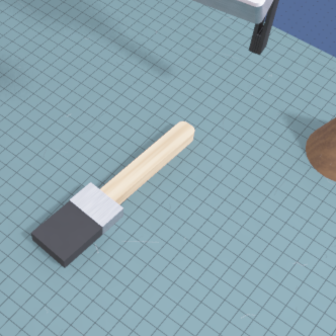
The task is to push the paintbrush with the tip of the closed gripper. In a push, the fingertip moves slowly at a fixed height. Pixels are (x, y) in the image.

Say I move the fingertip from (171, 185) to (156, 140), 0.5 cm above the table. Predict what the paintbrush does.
It slides, and turns counterclockwise by about 15° (seen from above).
